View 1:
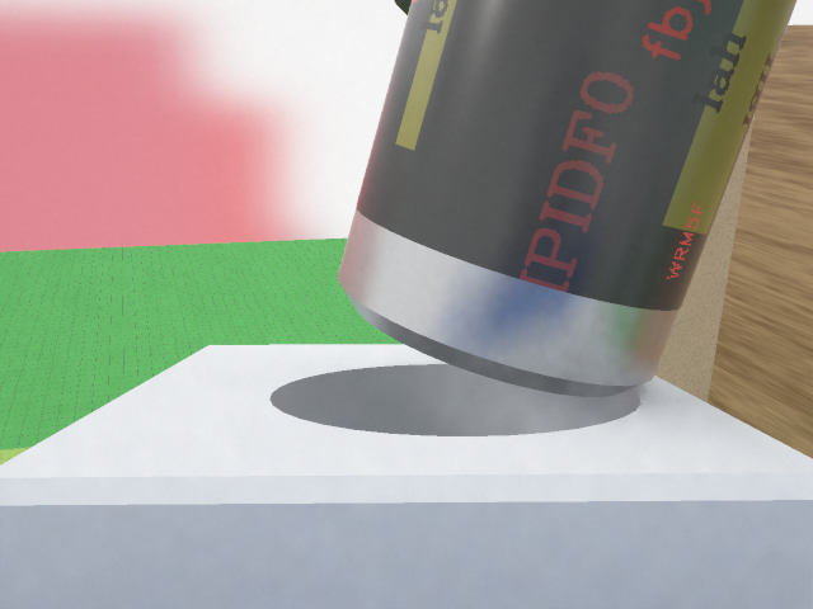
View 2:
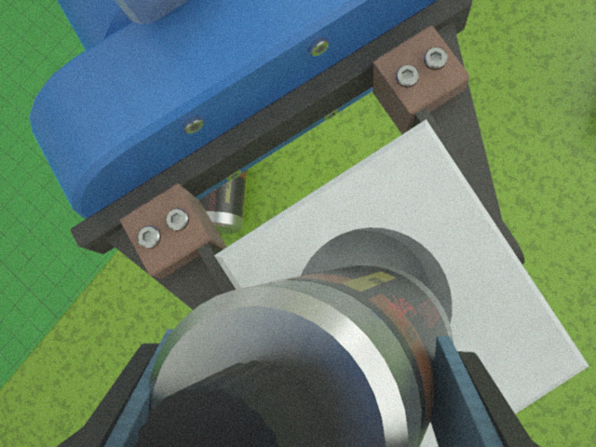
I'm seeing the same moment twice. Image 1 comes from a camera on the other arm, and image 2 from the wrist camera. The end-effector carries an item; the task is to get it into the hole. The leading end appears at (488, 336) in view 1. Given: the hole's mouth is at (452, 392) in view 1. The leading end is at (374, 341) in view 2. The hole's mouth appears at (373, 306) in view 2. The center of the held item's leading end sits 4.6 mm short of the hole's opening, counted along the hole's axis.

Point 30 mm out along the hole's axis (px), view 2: (392, 324)
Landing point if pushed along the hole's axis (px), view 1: (488, 381)
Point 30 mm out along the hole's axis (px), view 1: (453, 62)
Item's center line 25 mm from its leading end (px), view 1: (569, 85)
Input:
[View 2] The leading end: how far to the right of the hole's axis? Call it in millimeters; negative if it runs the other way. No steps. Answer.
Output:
-0.3
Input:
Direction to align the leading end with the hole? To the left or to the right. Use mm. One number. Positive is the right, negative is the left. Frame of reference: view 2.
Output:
0.3
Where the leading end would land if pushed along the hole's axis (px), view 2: (371, 338)
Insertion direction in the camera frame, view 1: [0.00, 1.00, 0.08]
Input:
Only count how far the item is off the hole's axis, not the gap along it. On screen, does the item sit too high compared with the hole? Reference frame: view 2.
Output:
No
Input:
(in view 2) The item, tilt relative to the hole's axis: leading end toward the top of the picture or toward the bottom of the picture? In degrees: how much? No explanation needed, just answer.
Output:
Up, 1.2°
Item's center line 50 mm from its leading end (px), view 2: (289, 409)
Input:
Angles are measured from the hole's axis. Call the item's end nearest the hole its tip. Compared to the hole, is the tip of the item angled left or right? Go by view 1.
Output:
Left.
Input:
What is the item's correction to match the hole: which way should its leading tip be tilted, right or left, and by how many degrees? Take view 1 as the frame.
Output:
Right, 16.8 degrees
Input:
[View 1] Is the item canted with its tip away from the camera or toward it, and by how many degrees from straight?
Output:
Tip away from the camera, 7.6°
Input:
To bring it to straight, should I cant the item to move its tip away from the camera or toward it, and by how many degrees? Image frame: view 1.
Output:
Tip toward the camera, 7.6°
